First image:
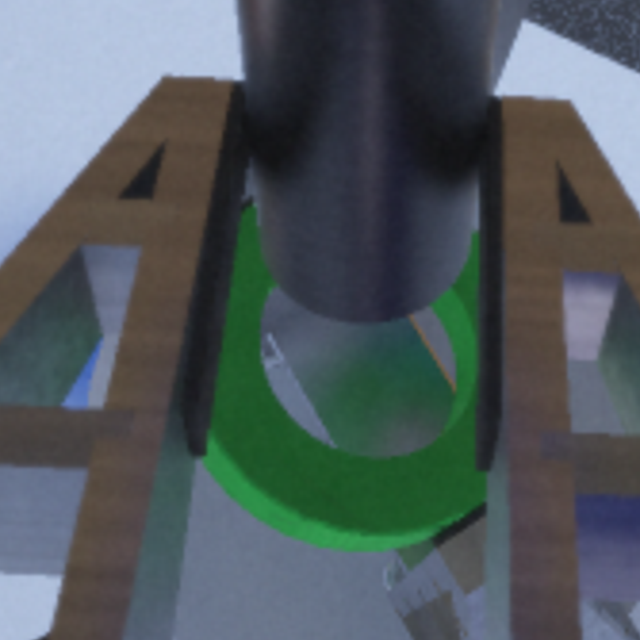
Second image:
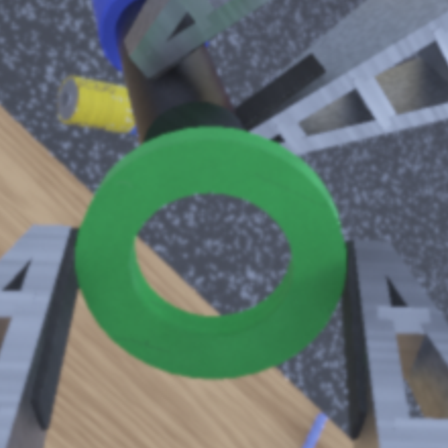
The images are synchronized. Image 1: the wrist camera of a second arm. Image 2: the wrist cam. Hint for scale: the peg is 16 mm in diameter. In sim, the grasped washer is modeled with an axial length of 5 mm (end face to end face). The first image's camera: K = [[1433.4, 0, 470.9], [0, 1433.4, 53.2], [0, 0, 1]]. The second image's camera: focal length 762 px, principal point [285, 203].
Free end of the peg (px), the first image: [365, 228]
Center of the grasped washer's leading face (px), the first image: [371, 344]
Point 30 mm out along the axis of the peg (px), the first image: [364, 402]
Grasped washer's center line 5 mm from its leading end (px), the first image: [354, 363]
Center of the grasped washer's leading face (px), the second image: [214, 249]
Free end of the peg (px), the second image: [194, 148]
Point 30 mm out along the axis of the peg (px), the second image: [237, 275]
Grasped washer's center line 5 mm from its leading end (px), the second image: [212, 267]
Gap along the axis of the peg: 22.6 mm
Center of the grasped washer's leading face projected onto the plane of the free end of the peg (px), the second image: [185, 157]
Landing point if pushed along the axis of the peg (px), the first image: [373, 205]
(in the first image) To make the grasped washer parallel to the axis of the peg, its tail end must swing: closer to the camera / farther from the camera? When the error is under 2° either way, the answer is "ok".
Closer
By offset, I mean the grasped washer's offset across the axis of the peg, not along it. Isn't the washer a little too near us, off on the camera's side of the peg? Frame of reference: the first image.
No
